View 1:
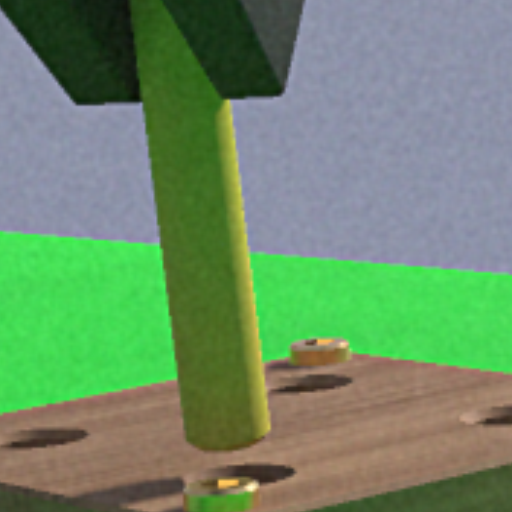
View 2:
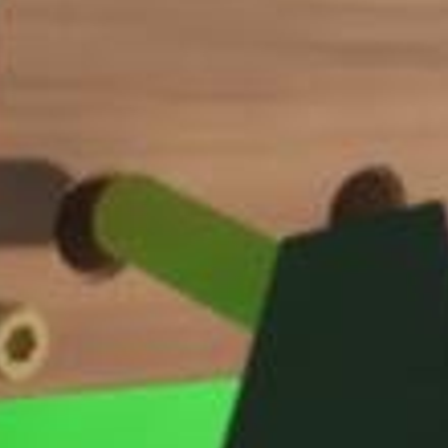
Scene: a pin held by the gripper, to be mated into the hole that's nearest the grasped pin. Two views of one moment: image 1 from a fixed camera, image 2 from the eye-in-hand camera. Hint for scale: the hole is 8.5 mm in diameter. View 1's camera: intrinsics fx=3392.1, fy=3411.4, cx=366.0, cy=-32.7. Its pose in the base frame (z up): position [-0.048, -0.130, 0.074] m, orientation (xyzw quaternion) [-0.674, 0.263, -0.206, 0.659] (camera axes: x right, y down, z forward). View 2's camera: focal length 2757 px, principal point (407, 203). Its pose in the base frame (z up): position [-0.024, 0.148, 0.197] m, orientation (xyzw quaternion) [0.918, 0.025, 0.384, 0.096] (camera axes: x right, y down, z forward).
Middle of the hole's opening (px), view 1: (238, 476)
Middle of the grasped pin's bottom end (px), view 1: (228, 440)
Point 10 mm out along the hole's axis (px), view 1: (230, 360)
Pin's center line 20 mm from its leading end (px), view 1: (200, 218)
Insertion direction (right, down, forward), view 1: [0.07, 1.00, 0.05]
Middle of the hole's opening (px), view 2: (98, 226)
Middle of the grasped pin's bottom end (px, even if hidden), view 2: (126, 212)
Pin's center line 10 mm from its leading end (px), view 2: (190, 246)
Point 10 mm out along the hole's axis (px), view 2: (174, 251)
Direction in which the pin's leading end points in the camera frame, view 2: [-0.60, -0.27, 0.75]
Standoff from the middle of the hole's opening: 2.8 mm
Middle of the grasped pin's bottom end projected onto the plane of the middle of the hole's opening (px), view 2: (106, 206)
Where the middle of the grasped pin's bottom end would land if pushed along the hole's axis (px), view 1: (231, 472)
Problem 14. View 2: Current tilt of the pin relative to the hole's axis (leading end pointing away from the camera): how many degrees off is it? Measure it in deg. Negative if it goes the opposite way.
6
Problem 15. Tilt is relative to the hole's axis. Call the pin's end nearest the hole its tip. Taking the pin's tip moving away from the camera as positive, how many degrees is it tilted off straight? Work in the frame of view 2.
6°
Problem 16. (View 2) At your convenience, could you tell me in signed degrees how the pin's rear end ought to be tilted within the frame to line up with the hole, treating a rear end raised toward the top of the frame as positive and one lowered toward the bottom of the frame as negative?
+6°
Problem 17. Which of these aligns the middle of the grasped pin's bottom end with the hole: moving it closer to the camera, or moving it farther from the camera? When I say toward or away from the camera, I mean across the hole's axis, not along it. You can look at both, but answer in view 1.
Closer
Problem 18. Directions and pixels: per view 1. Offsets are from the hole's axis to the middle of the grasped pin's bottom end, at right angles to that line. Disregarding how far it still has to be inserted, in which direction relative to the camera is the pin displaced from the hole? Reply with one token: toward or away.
away
